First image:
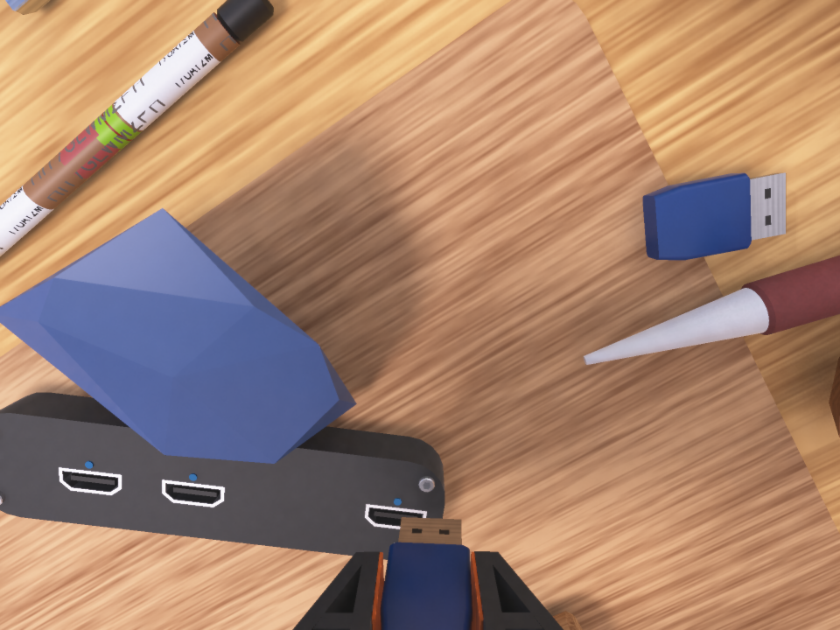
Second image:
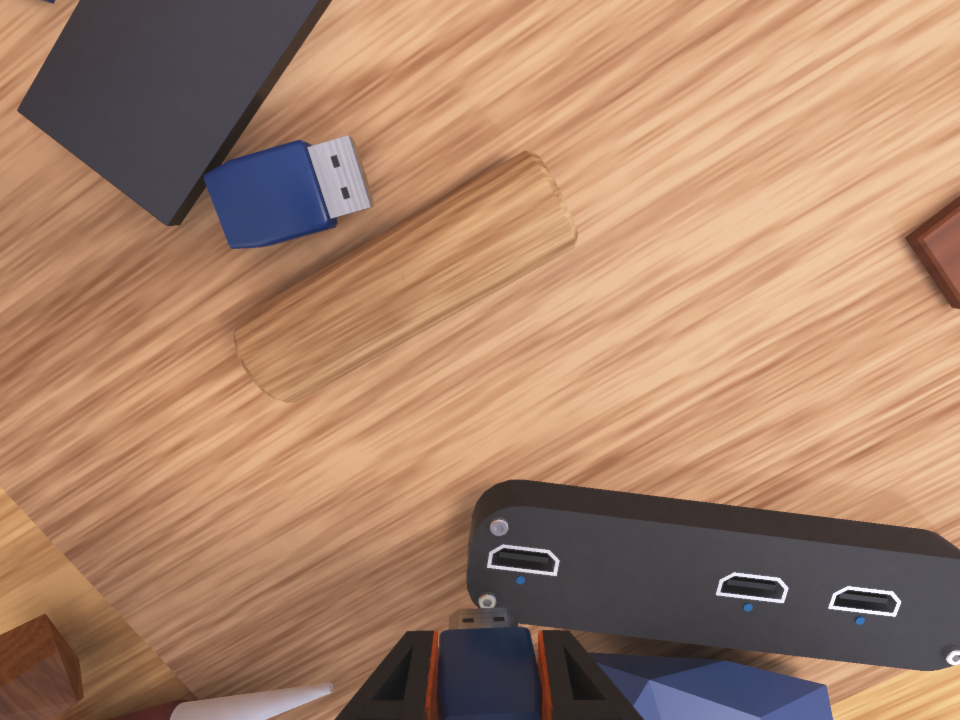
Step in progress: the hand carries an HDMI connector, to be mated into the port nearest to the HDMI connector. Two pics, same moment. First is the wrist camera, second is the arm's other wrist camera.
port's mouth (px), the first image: [395, 518]
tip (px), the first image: [431, 524]
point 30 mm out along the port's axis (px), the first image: [386, 615]
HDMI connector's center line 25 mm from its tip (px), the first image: [425, 625]
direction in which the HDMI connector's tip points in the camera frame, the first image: [0.06, -0.36, 0.93]
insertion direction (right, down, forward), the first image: [0.01, -0.26, 0.97]
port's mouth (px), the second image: [523, 559]
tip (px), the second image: [482, 617]
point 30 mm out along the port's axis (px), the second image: [535, 664]
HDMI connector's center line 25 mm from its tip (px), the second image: [490, 708]
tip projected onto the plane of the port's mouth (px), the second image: [482, 584]
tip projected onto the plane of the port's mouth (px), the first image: [430, 496]
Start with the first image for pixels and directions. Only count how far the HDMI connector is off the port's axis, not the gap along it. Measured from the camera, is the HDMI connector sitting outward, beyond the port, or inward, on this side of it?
Inward
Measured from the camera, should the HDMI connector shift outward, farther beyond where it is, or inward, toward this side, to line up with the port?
Outward
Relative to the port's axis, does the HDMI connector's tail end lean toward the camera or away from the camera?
away
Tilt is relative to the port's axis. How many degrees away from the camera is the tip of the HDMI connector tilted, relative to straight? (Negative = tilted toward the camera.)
-6°
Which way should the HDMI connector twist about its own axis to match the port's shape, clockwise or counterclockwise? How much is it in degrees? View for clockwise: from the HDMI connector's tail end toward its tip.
clockwise, 8°
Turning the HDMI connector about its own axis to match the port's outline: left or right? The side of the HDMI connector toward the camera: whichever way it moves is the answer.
right
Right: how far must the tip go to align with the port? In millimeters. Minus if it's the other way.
-9
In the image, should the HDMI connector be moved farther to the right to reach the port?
No
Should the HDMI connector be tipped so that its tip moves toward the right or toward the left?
Its tip should move toward the left.
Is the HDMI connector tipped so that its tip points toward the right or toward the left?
Its tip points toward the right.
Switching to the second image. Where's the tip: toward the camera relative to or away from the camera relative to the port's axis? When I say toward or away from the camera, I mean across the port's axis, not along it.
away
